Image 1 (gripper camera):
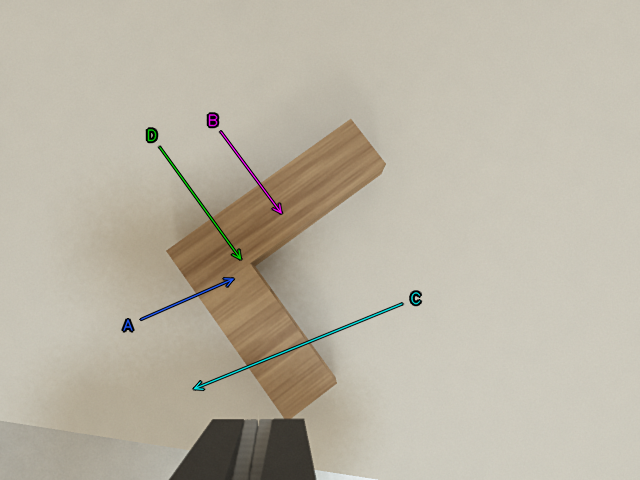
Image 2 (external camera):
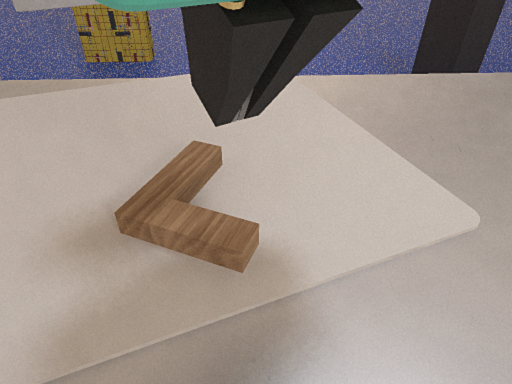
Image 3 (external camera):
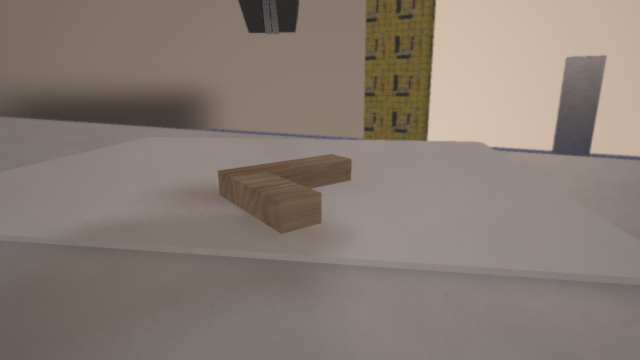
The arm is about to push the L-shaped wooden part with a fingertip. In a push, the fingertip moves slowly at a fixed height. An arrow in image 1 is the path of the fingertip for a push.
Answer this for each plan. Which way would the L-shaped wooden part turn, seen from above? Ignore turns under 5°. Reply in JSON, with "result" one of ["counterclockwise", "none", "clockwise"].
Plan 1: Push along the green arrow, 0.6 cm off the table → {"result": "counterclockwise"}
